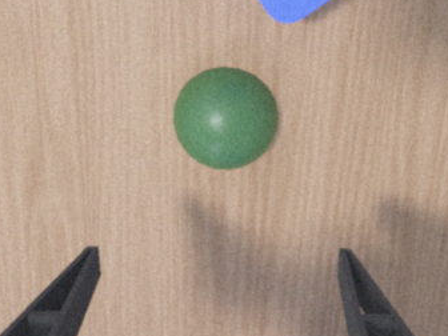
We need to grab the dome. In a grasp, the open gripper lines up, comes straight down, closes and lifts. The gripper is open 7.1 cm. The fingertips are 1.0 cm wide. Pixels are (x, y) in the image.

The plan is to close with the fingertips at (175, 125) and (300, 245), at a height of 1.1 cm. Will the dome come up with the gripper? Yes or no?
No
